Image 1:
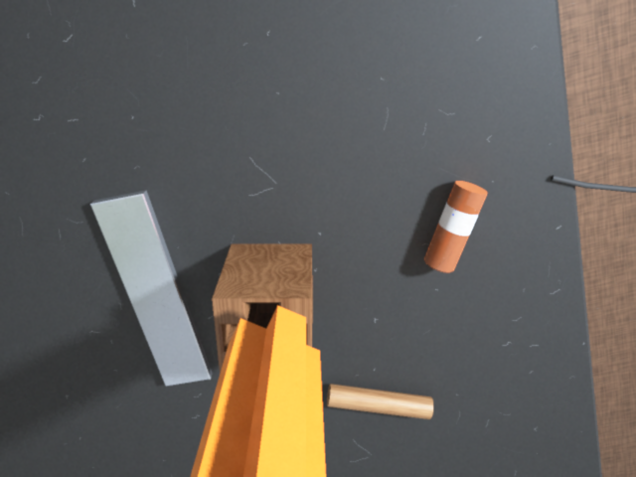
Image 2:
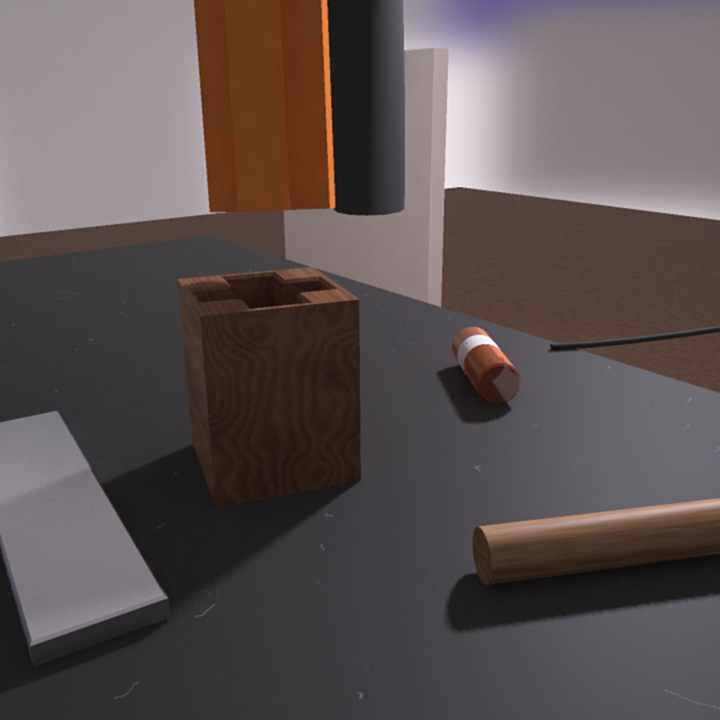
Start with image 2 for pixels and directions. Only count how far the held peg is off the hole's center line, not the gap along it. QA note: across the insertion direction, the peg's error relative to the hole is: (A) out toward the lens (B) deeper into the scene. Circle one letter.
B
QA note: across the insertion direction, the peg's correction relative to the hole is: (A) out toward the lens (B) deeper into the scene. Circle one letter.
A
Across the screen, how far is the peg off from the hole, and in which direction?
4.0 mm to the right
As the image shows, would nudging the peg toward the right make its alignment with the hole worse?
Yes
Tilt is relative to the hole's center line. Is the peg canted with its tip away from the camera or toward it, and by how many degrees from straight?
Tip toward the camera, 8°
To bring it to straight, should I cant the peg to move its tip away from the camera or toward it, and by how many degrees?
Tip away from the camera, 8°
